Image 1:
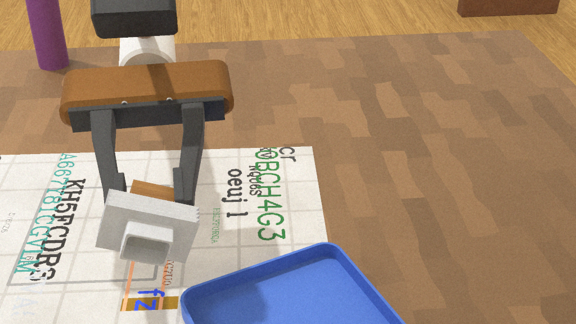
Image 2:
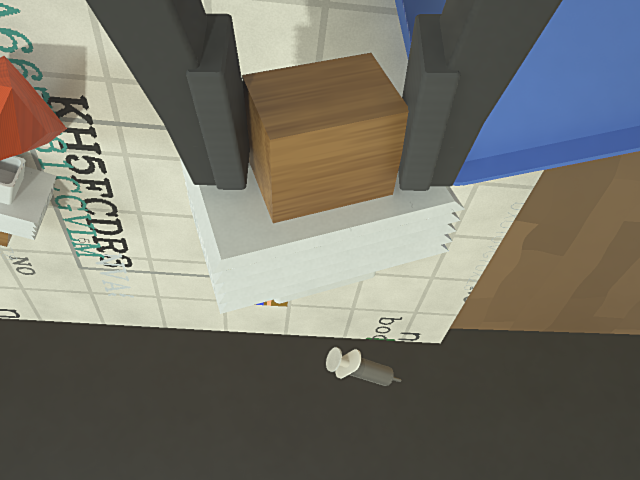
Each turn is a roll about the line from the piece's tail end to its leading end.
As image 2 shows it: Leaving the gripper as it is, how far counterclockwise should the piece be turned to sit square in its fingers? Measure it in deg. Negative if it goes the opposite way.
-20
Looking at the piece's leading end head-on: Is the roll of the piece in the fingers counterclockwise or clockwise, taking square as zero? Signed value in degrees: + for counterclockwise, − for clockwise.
-20
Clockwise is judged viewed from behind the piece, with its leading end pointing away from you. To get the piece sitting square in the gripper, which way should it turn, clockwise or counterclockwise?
Clockwise
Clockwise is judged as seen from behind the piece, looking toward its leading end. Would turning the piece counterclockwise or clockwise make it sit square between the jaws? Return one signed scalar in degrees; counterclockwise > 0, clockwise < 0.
-20
